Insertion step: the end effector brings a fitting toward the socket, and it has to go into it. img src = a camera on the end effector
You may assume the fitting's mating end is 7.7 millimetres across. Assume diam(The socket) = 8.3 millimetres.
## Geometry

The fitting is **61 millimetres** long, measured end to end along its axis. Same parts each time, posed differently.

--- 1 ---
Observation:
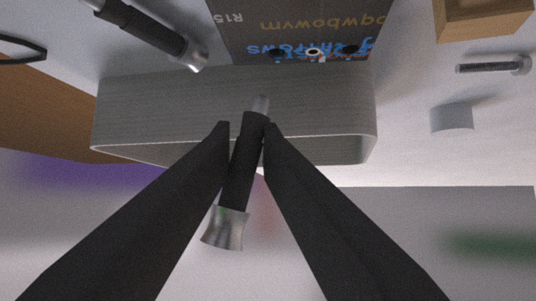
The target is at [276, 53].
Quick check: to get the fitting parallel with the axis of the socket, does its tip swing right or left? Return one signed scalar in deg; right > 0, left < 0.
-14
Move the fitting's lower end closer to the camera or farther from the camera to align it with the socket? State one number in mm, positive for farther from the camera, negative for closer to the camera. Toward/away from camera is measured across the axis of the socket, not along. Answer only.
7.4
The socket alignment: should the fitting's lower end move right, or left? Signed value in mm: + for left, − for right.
-6.0
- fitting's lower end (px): [262, 97]
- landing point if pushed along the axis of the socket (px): [263, 44]
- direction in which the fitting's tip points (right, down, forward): [0.25, -0.95, 0.19]
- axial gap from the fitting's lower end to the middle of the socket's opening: 24.5 mm

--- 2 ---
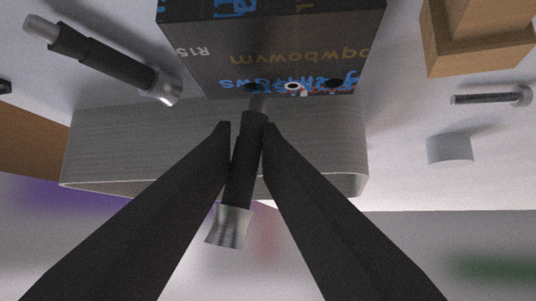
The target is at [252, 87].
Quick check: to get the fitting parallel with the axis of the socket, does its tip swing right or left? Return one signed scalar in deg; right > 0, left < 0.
-11
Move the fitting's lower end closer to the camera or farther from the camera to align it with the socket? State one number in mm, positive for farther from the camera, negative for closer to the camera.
-3.2
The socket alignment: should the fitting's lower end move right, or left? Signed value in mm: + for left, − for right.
3.0
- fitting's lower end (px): [259, 98]
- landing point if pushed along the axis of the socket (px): [259, 91]
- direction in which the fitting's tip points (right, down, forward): [0.19, -0.94, 0.28]
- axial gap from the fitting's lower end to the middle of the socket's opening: 3.1 mm
